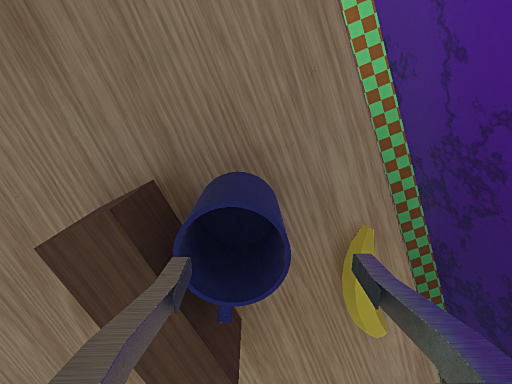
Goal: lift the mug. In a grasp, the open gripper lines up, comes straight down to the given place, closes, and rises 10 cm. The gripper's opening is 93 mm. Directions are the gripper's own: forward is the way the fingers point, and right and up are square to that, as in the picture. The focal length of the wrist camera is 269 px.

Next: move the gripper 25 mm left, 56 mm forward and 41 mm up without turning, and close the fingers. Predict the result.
The fingers miss it, and close on air.

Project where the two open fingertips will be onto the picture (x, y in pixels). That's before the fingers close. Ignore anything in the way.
(169, 174) and (296, 172)

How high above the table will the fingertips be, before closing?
60 mm

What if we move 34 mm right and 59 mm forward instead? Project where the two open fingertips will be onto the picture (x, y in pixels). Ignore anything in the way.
(251, 223) and (368, 221)

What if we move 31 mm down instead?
(195, 310) and (347, 307)
